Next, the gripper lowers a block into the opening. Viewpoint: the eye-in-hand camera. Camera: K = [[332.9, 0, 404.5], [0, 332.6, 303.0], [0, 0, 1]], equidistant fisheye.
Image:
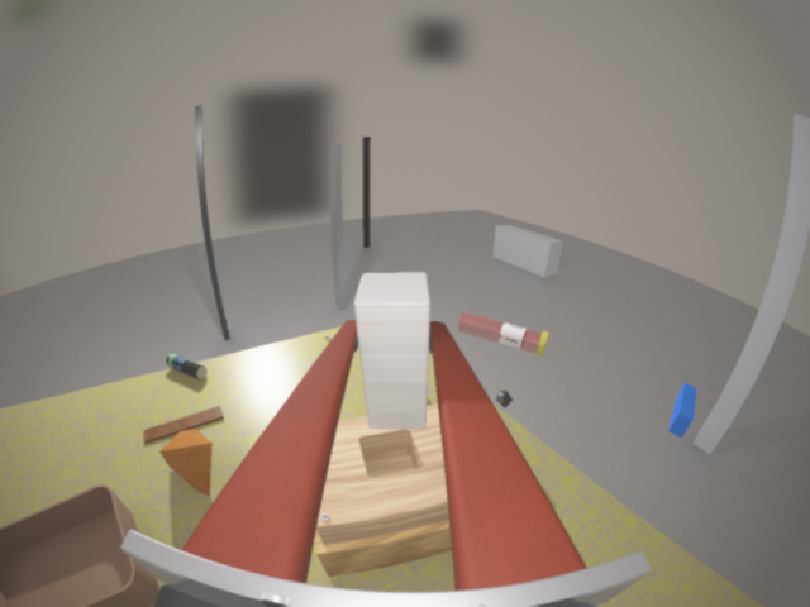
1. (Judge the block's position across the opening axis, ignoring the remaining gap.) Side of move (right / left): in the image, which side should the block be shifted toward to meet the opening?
Left
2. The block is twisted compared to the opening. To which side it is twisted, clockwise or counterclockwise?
Clockwise
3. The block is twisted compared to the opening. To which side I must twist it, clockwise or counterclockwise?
Counterclockwise
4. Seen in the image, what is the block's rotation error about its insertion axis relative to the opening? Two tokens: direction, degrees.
clockwise 16
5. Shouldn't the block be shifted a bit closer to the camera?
Yes
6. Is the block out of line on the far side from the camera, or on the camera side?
On the far side from the camera, 3.9 mm.
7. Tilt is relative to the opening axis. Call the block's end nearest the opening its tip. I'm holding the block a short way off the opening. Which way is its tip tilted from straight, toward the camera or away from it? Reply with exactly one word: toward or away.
away
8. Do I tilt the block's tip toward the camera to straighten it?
Yes.
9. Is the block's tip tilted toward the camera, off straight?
No.
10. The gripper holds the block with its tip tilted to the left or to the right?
The tip is tilted to the right.
